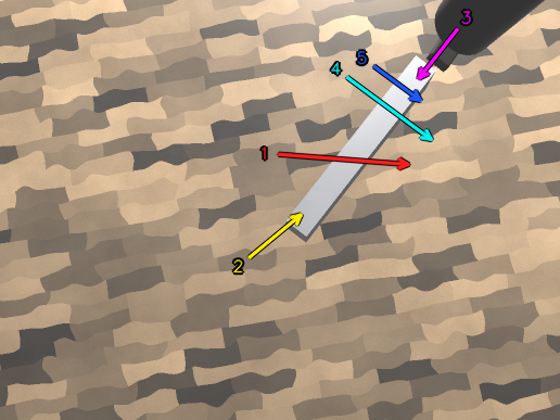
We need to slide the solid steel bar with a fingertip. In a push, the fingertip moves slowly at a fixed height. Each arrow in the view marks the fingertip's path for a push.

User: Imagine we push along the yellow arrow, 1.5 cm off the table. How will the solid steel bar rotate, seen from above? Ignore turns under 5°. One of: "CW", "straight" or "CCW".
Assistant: straight
